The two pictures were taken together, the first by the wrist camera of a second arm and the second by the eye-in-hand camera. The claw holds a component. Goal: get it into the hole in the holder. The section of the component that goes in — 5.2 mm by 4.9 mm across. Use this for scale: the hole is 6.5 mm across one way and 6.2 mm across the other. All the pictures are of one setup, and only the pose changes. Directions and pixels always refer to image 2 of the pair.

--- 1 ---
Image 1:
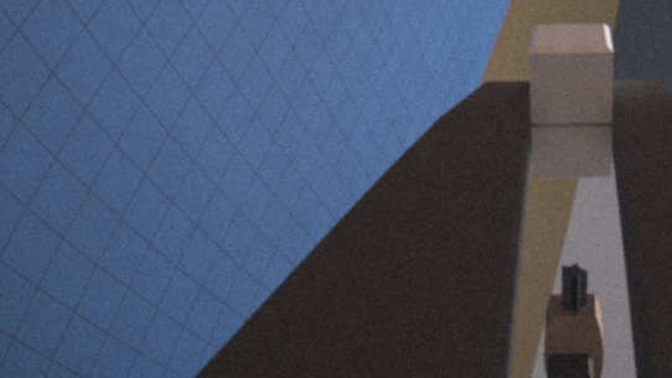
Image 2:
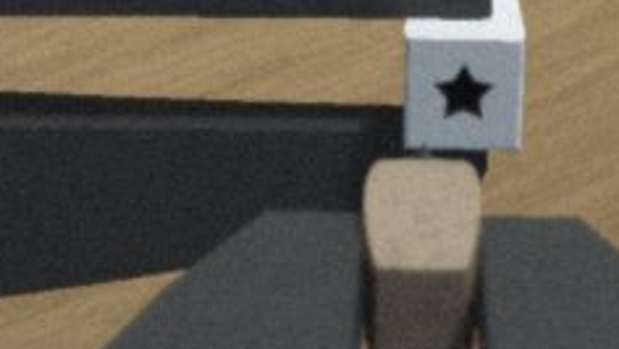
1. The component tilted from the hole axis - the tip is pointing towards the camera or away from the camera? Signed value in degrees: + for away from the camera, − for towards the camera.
0.0
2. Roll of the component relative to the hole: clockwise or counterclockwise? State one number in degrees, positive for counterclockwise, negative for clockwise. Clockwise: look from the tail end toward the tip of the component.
0.0
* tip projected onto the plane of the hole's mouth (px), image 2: (424, 93)

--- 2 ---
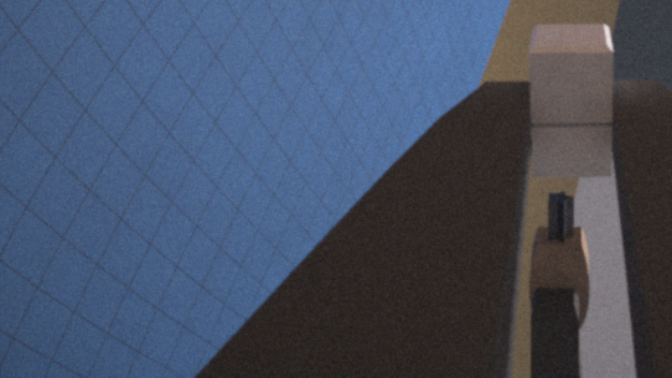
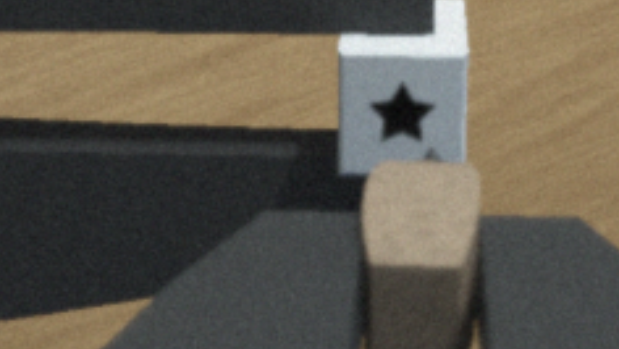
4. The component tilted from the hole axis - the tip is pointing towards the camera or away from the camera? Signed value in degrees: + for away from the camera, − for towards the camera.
-0.9
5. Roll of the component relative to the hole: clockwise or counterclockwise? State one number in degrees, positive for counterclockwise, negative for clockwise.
0.0
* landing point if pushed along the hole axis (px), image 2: (431, 138)

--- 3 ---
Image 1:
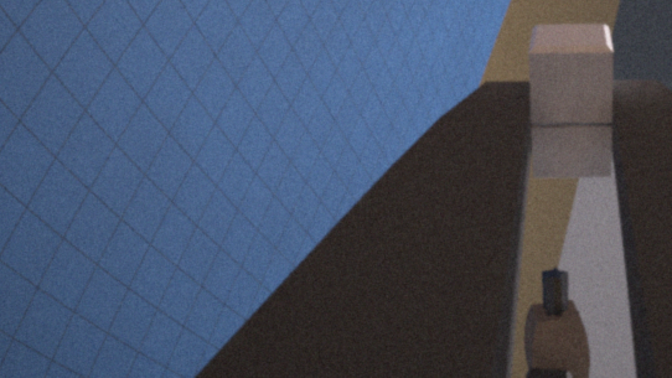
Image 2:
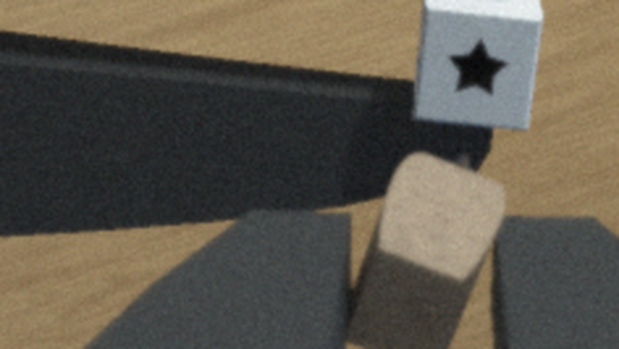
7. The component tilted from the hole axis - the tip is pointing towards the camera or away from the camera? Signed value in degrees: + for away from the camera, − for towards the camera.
1.7
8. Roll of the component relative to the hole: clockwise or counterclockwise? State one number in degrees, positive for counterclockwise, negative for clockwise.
-13.1
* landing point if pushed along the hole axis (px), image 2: (455, 97)
